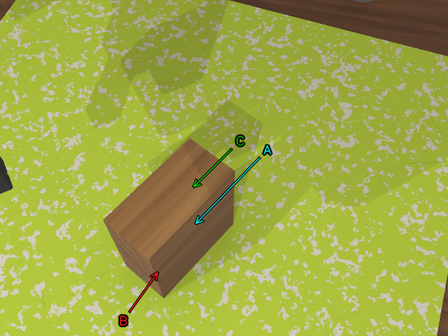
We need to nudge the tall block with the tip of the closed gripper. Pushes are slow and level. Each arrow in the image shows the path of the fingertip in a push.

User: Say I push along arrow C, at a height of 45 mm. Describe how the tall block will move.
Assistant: It slides along with almost no turn.
